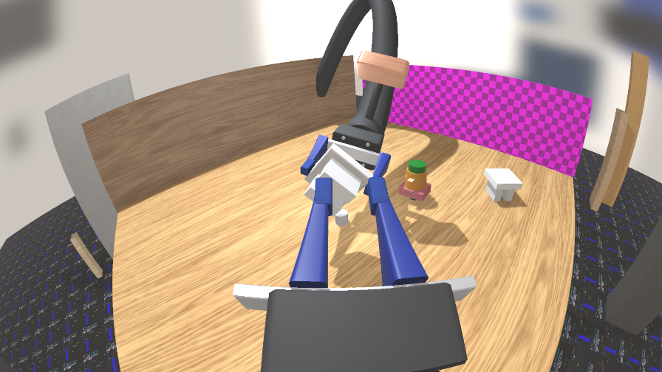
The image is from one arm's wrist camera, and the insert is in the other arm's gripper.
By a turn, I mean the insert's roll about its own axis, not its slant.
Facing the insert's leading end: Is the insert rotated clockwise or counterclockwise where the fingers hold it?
Clockwise
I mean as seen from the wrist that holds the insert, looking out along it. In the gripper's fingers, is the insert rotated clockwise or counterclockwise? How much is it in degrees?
Counterclockwise, 28°
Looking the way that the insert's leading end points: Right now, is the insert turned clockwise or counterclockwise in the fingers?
Counterclockwise
